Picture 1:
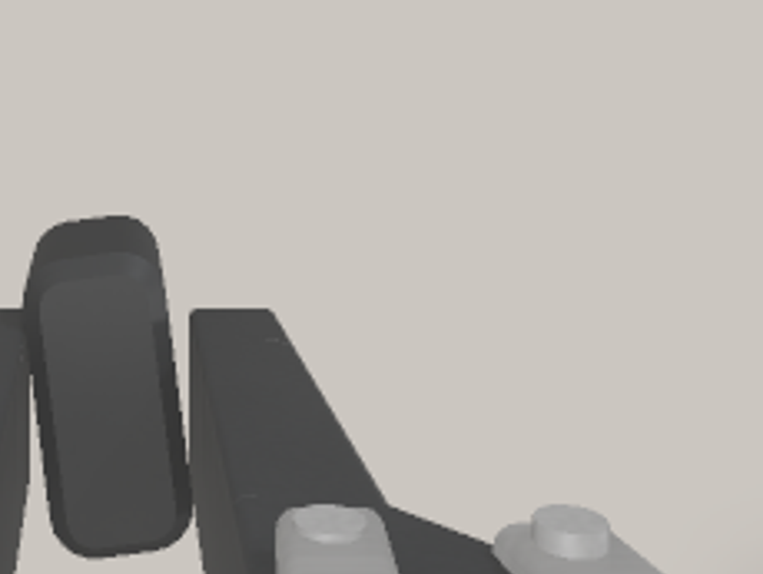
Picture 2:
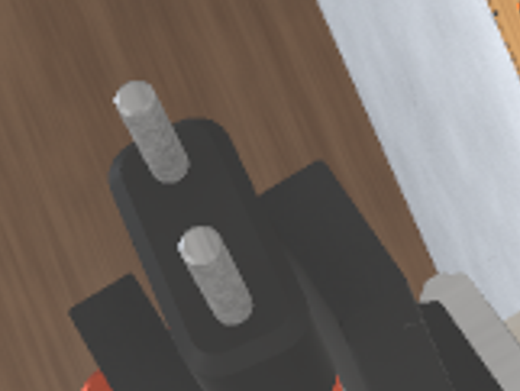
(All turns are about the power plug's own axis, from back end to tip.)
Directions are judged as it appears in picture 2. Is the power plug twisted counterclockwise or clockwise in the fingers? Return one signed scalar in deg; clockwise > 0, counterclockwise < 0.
7
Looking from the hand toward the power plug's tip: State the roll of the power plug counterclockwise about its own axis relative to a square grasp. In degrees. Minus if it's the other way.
7
